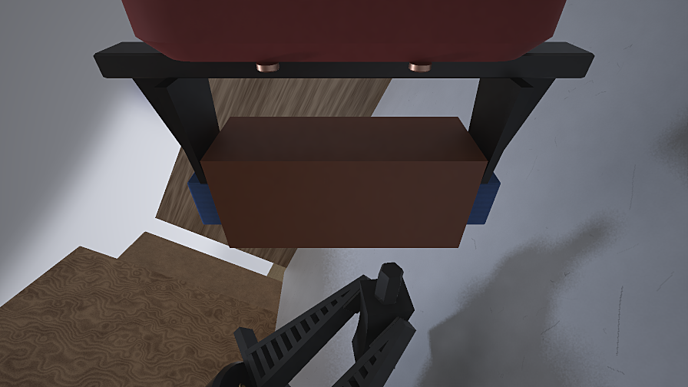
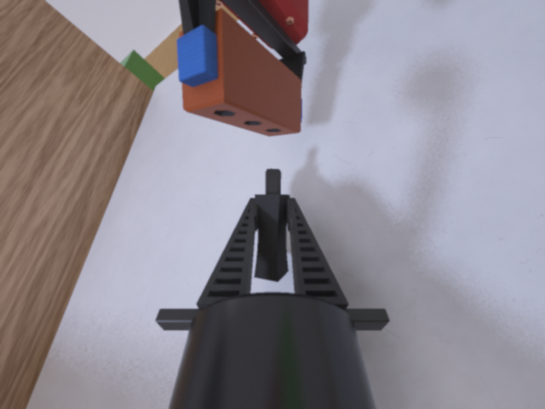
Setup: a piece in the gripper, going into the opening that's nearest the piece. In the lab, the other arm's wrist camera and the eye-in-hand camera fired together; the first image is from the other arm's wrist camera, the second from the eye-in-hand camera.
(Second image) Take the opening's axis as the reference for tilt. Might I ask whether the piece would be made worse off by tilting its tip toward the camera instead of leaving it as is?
No
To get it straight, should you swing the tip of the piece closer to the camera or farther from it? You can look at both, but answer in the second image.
closer
